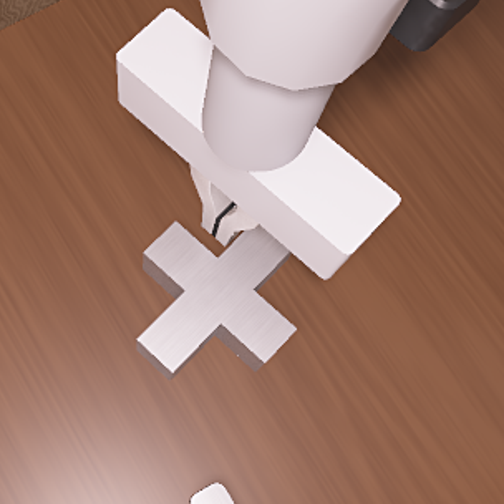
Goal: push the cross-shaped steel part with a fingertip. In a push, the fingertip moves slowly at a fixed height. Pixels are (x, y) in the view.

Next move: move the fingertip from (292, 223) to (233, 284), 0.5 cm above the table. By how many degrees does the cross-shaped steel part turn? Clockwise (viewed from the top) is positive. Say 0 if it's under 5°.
0
